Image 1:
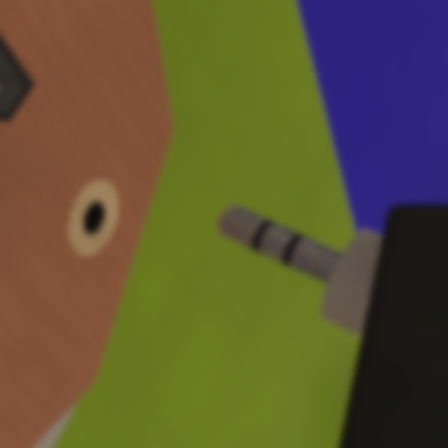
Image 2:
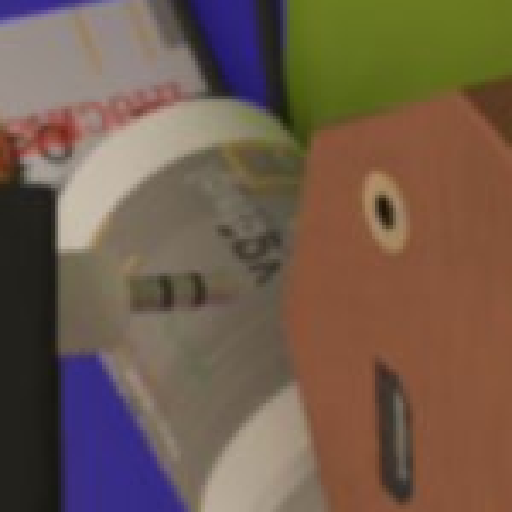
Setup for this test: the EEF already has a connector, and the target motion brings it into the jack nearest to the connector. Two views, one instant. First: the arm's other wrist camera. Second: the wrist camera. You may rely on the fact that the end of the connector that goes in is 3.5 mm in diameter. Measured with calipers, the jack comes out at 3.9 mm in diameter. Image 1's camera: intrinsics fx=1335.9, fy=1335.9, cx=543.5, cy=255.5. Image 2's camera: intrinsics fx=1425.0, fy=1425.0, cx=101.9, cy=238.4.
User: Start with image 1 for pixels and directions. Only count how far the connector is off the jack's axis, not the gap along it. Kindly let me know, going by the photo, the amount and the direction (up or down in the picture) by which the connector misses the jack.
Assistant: Up, 3.5 mm
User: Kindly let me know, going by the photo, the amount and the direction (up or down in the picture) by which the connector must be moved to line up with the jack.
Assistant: Down, 3.5 mm
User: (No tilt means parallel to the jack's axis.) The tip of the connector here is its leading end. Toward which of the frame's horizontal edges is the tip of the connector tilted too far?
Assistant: Toward the top edge
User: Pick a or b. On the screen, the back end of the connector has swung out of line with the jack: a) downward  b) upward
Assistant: a
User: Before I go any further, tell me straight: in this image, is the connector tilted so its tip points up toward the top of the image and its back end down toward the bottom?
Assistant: Yes
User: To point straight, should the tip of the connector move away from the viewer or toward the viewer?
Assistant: away
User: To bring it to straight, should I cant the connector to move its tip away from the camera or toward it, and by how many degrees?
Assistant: Tip away from the camera, 9°
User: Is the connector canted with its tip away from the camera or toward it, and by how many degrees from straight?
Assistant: Tip toward the camera, 9°
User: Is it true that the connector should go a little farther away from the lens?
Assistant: Yes
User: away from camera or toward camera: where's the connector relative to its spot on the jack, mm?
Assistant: toward camera, 3.4 mm
